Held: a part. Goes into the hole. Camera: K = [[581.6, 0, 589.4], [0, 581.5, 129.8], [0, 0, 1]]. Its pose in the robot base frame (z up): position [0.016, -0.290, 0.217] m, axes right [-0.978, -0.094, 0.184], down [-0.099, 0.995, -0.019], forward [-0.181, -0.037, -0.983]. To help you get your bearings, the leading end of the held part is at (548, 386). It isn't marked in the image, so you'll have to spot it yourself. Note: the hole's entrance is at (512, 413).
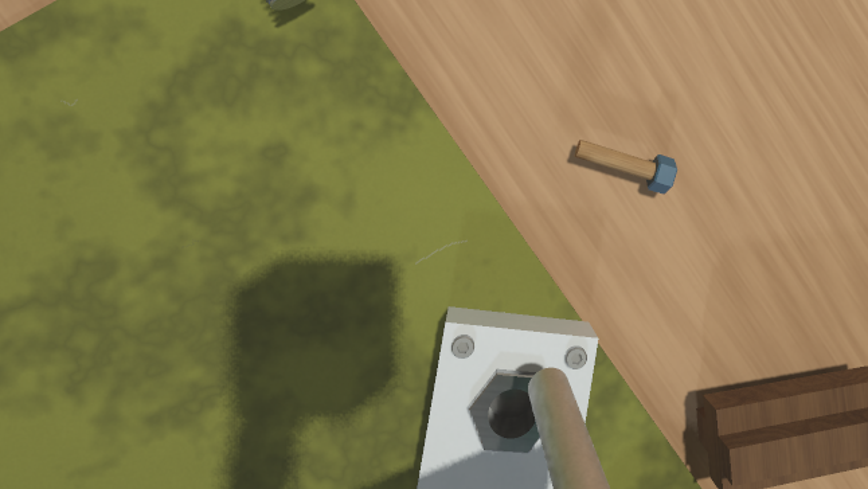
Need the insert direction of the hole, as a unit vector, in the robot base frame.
[0.00, 0.00, -1.00]
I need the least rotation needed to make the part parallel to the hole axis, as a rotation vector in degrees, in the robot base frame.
[9, 5, 0]
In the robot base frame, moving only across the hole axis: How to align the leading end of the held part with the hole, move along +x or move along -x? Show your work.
Move right ≈ -9.8 mm, along [-0.96, -0.28, 0.00]
Move farther from the camera ≈ 10.8 mm, along [-0.28, 0.96, 0.00]
x: -9.8 × -0.96 + 10.8 × -0.28 = 6.4 mm
Final answer: +x
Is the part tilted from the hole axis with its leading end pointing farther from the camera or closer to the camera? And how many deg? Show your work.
If it were straight, the part would be seen about 24° from end-on
It's seen about 34° from end-on
Its back end leans 34 - 24 = 10° farther from the camera, so its leading end points closer to the camera
Final answer: 10° closer
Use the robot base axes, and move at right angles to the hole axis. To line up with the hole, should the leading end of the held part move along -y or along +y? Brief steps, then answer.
Move right ≈ -9.8 mm, along [-0.96, -0.28, 0.00]
Move farther from the camera ≈ 10.8 mm, along [-0.28, 0.96, 0.00]
y: -9.8 × -0.28 + 10.8 × 0.96 = 13.1 mm
Final answer: +y
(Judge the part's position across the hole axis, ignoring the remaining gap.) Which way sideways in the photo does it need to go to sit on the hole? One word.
left
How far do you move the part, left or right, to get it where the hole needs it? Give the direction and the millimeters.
9.8 mm left
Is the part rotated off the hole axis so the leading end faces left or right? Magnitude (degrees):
2° left
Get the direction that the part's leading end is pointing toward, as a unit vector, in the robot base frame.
[0.09, -0.16, -0.98]
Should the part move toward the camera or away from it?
away
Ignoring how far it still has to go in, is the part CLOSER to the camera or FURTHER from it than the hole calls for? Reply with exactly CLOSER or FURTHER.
CLOSER
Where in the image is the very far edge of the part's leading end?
(551, 404)
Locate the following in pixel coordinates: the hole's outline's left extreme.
(488, 420)
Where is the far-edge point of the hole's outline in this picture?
(517, 437)
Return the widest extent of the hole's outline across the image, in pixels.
51
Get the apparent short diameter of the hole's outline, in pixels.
47
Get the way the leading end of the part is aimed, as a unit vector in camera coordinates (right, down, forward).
[-0.25, -0.15, 0.96]
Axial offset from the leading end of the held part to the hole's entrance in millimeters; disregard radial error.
14.5 mm
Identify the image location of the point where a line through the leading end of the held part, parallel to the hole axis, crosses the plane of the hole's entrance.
(542, 363)
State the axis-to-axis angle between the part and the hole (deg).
11
